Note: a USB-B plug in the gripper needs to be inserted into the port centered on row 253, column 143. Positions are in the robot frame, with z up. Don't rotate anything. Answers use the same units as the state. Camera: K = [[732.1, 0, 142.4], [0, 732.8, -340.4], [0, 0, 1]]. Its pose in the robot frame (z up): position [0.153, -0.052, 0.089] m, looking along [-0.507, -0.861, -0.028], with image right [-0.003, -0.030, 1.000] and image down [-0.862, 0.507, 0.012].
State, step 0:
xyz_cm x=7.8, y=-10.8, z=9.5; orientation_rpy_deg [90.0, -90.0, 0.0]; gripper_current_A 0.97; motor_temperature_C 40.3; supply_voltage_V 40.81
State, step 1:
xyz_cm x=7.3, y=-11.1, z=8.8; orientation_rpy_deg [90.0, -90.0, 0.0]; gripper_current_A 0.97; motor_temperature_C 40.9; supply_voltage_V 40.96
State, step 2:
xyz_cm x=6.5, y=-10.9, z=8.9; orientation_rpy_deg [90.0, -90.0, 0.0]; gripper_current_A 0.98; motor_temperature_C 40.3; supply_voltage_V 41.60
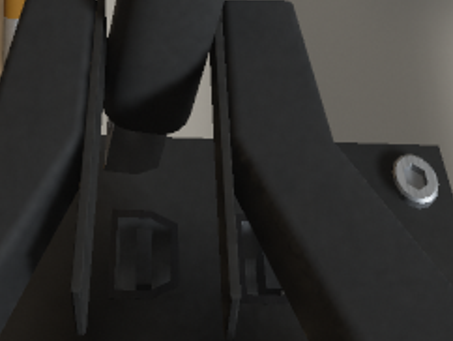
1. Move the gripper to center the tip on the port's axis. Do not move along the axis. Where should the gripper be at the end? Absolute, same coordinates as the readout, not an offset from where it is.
x=6.5, y=-10.2, z=9.1
